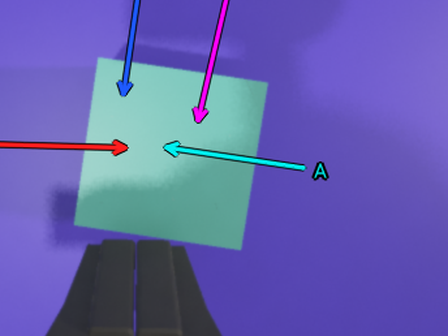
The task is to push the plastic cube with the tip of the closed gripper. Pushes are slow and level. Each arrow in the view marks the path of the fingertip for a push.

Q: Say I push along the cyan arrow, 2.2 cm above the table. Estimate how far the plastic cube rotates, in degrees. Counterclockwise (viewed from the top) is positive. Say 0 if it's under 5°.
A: 0
